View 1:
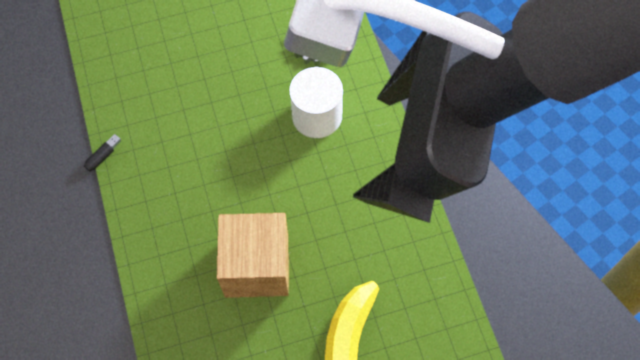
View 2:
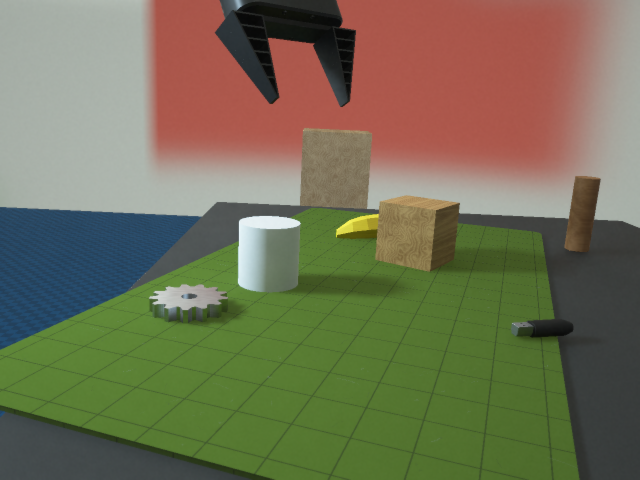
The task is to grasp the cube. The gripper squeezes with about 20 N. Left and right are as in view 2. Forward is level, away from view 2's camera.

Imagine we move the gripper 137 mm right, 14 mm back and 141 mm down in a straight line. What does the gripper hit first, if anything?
The cube
